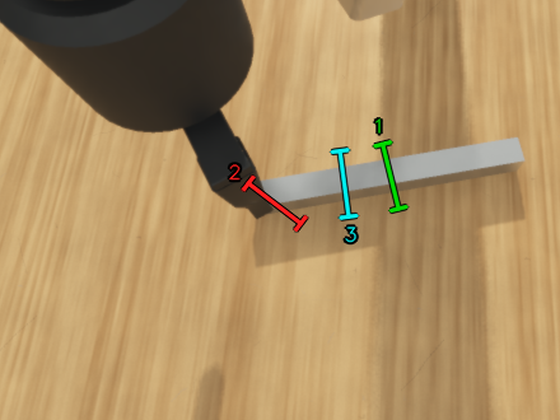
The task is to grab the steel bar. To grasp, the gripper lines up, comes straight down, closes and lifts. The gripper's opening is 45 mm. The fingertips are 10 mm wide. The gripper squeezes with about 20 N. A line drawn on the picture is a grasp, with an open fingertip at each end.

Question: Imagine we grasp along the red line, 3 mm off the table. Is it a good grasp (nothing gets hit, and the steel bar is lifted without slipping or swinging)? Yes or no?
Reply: No
